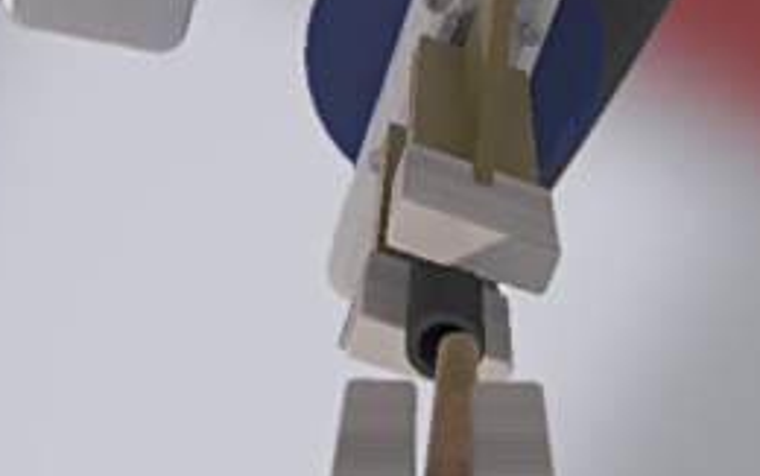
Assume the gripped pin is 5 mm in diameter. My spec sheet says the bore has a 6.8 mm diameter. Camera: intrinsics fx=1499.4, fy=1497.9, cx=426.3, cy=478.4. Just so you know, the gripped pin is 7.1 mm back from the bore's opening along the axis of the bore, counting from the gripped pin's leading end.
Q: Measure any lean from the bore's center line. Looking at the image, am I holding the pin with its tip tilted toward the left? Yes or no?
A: No
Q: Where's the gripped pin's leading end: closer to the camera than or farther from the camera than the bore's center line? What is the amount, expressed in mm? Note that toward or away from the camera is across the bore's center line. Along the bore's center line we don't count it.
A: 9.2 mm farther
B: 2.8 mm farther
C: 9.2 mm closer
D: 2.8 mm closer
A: D
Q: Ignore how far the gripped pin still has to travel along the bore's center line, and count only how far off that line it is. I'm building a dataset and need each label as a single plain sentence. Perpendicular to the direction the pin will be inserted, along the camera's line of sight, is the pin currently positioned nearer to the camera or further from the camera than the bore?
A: It is positioned nearer to the camera.
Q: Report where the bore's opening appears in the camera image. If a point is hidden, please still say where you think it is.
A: (444, 347)
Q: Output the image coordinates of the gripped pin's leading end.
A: (459, 350)
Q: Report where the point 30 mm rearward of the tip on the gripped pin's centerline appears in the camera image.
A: (448, 469)
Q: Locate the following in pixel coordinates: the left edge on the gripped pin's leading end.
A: (438, 350)
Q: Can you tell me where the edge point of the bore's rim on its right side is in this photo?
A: (470, 347)
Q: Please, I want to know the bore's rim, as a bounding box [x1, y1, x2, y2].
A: [418, 323, 470, 370]
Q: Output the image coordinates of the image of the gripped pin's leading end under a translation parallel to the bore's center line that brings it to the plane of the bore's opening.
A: (458, 327)
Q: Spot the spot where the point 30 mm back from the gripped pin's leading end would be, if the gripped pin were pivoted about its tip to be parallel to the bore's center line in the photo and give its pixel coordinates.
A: (459, 469)
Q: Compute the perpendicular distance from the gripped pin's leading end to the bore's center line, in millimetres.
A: 3.3 mm
